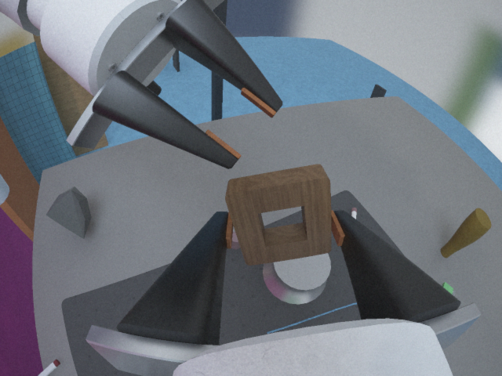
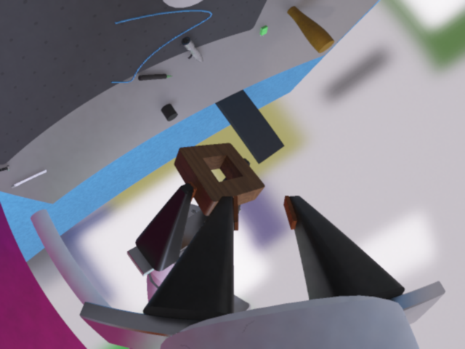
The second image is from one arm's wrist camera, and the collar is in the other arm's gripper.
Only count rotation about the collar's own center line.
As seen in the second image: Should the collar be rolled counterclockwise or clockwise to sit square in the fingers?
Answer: counterclockwise
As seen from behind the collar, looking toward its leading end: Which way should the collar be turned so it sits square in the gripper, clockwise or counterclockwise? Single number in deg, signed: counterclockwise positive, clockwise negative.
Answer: -12
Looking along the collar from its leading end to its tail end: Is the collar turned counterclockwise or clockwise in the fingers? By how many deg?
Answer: 12° clockwise
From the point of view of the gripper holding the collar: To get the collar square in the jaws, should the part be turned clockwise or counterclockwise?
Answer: clockwise
